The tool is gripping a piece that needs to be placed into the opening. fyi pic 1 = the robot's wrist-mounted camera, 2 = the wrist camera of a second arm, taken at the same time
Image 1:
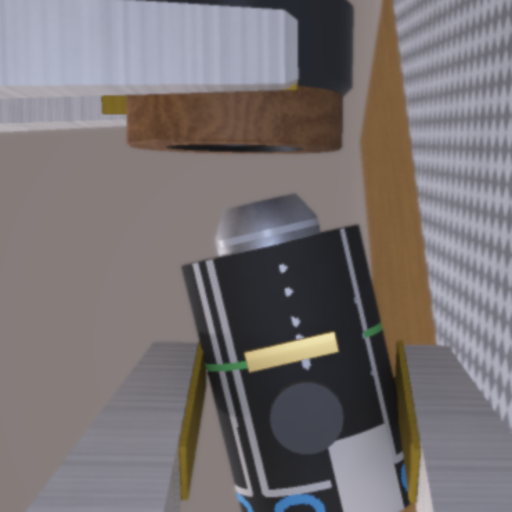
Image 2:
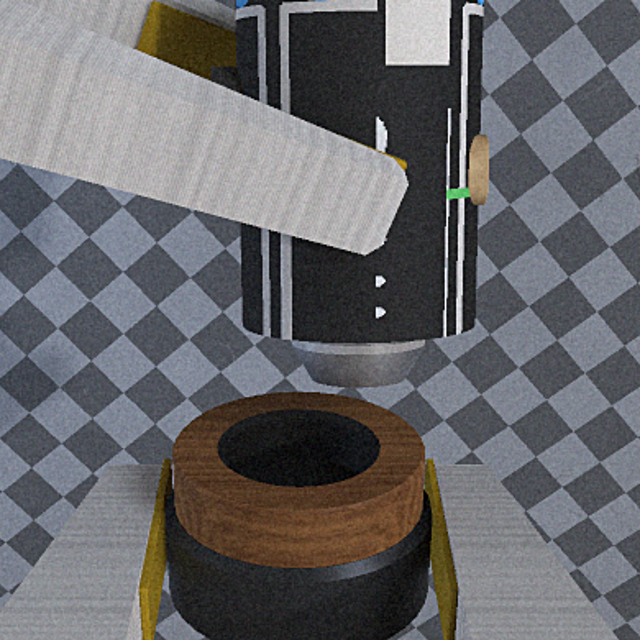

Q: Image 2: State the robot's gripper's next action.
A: Tilt the piece's back end 14 deg towards the camera, pivoting on its tip. Move the piece 0.82 cm left and 0.41 cm towards the camera. Then slide it straight in.
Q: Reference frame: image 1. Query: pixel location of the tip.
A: (259, 201)
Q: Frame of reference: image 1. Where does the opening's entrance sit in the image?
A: (235, 148)
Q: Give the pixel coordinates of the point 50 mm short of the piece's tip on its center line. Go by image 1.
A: (324, 474)
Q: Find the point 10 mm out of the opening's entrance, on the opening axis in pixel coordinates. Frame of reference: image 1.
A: (235, 209)
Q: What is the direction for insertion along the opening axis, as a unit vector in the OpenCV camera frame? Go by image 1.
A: [0.01, -0.99, -0.12]
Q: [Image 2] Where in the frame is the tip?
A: (358, 378)
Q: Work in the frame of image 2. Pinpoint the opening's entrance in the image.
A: (298, 445)
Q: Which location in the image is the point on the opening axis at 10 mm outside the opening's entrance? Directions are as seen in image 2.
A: (298, 381)
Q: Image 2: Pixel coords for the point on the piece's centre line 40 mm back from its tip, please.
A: (358, 78)
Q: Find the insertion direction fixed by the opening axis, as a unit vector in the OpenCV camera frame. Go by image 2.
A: [0.00, 0.87, 0.49]
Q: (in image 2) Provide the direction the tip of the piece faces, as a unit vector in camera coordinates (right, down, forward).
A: [0.01, 0.96, 0.27]
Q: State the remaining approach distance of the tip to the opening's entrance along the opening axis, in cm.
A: 0.87 cm
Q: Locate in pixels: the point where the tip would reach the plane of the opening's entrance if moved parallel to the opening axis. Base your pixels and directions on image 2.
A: (356, 432)
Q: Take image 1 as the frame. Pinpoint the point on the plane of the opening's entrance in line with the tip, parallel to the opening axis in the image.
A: (260, 151)
